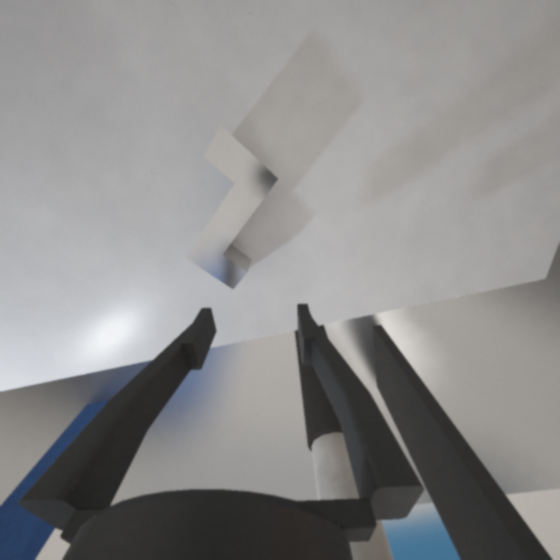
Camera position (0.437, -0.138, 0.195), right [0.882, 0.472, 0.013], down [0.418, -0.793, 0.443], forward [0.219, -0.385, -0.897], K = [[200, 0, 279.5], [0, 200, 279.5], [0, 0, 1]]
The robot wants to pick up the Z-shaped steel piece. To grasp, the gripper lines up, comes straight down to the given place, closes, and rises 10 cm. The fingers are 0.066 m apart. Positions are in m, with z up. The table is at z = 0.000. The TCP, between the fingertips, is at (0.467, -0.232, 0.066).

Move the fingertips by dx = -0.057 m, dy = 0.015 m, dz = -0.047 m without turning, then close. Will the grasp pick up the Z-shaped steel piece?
Yes.

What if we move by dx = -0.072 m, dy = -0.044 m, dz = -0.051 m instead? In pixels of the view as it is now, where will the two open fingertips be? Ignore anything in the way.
(146, 293) and (210, 290)

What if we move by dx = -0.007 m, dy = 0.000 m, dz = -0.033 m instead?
(217, 295) and (287, 292)

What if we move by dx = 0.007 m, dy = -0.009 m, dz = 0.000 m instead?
(218, 331) and (299, 327)

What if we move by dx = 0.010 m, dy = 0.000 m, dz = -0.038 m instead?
(235, 299) and (302, 296)

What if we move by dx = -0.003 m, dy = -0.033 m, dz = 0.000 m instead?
(197, 346) and (274, 342)

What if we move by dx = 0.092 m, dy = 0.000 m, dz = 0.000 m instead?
(312, 358) and (386, 355)

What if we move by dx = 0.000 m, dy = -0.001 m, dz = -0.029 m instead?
(222, 301) and (293, 298)
